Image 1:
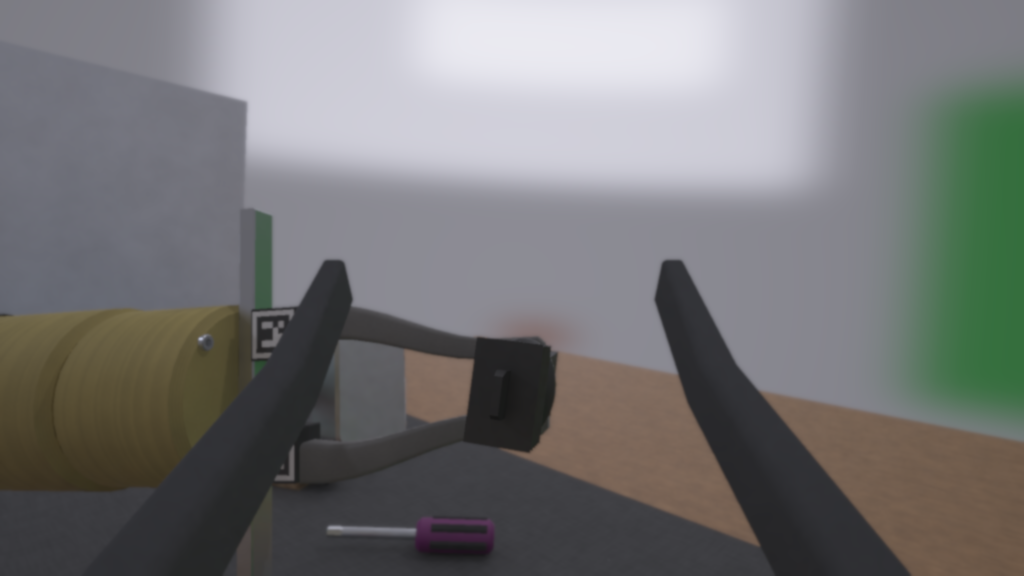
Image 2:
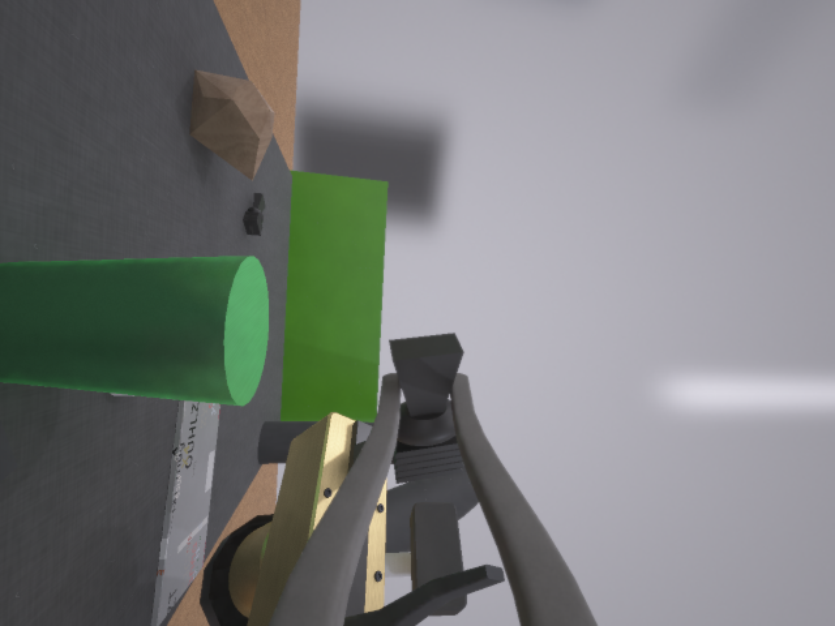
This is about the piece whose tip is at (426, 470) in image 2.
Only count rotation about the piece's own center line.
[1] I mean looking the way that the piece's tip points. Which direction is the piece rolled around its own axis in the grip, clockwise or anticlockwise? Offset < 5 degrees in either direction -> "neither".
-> anticlockwise

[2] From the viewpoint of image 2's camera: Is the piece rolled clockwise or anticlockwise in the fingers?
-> anticlockwise

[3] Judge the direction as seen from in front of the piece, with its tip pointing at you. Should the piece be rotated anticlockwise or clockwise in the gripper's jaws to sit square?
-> anticlockwise

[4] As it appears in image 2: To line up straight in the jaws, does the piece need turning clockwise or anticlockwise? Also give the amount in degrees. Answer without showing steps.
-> clockwise, 10 degrees
